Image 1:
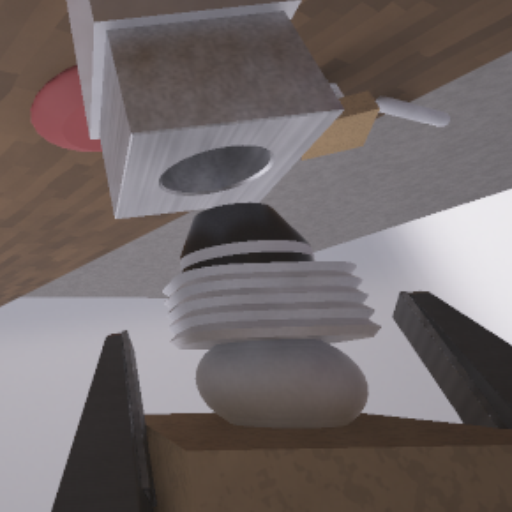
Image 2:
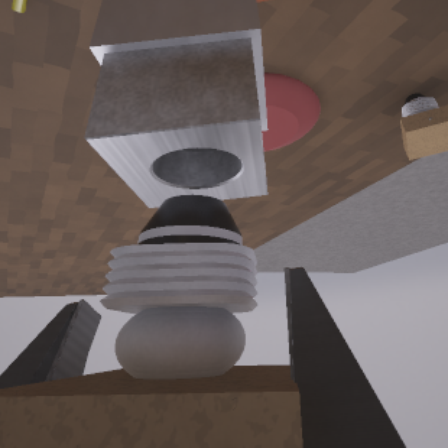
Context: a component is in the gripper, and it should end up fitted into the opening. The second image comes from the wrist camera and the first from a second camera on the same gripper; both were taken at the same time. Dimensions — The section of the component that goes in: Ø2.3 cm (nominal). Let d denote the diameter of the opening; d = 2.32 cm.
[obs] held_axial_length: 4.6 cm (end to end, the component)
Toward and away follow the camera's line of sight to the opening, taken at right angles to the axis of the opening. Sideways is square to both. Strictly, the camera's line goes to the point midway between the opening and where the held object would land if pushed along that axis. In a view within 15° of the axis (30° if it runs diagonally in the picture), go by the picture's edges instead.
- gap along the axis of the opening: 10.0 mm
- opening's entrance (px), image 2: (198, 170)
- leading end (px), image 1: (232, 215)
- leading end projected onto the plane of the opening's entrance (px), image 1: (215, 169)
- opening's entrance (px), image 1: (215, 173)
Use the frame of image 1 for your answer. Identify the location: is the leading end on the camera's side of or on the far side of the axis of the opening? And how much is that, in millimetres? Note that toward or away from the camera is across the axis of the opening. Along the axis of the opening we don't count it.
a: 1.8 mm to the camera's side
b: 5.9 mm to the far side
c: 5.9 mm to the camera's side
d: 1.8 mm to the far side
a
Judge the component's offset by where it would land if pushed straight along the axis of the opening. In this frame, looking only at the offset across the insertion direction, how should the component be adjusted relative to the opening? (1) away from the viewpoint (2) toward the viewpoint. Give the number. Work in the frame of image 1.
1
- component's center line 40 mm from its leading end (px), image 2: (174, 432)
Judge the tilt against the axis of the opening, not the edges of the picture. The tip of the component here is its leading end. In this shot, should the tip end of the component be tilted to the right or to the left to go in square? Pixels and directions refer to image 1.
It should be tilted to the left.
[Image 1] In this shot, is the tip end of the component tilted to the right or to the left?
It's tilted to the right.
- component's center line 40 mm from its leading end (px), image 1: (305, 492)
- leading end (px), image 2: (194, 205)
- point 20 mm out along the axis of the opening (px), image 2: (197, 251)
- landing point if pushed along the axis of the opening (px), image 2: (195, 167)
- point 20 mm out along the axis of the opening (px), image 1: (249, 271)
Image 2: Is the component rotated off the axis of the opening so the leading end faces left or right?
right
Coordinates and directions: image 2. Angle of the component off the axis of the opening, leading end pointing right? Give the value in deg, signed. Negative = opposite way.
4
